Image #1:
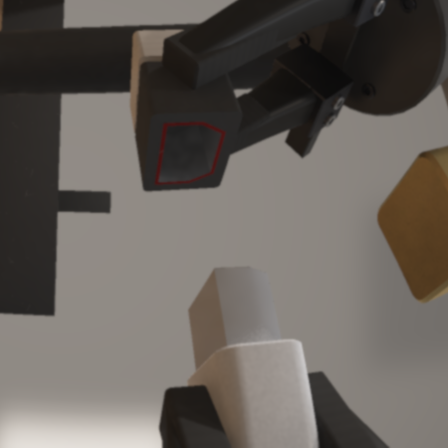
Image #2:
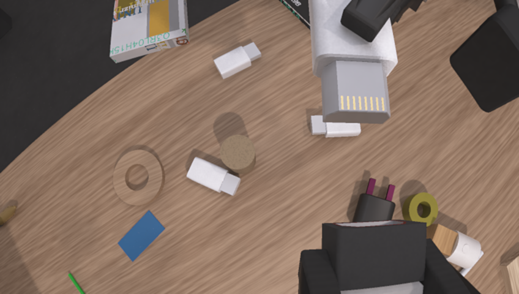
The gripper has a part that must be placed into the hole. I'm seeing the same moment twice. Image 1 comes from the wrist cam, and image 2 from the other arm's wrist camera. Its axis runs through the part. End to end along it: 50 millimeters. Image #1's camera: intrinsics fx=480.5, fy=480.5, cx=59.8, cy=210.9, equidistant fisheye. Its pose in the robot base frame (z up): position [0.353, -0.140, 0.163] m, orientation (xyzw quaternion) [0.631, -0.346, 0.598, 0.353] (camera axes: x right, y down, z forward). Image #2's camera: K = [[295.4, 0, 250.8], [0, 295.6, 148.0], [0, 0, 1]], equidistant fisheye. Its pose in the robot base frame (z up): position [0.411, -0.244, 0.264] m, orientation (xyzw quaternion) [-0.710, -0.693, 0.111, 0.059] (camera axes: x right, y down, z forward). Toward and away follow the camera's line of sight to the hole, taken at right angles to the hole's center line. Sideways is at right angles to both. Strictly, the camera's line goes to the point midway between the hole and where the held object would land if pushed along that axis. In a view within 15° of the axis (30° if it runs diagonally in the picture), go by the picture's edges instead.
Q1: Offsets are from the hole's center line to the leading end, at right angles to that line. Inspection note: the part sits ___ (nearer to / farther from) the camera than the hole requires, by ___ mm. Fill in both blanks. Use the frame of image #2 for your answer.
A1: Nearer to, 5 mm
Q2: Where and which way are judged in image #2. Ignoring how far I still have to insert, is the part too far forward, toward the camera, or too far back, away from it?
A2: It's too far forward.
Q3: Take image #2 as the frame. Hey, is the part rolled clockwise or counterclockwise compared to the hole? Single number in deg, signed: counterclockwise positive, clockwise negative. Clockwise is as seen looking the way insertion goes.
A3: -5
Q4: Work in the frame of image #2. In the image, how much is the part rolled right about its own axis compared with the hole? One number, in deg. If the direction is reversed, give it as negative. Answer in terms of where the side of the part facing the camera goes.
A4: -5
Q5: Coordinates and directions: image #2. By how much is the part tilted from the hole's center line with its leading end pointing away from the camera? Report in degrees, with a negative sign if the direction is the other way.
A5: -1
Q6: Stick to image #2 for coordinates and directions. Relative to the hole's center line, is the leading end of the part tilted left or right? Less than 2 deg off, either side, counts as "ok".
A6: ok
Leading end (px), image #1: (227, 288)
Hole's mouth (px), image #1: (189, 154)
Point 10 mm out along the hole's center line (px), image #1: (198, 194)
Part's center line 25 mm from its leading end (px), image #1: (248, 421)
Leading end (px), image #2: (358, 117)
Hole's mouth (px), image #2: (372, 223)
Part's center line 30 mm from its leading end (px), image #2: (349, 23)
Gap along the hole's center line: 28 mm
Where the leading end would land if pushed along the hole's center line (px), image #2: (361, 225)
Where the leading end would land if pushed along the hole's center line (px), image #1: (201, 167)
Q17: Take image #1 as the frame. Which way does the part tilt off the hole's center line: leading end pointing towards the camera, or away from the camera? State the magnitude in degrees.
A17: Away, 1 deg
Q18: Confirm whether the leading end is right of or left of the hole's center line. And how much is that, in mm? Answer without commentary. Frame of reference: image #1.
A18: Right, 2 mm
